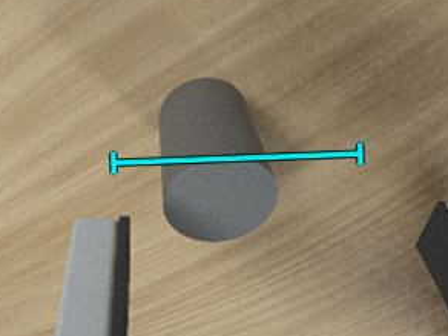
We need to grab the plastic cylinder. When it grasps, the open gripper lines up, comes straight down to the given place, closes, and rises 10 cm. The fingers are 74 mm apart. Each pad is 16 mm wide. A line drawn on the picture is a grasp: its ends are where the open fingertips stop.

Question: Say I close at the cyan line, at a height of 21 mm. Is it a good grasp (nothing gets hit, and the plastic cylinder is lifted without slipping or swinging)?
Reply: Yes
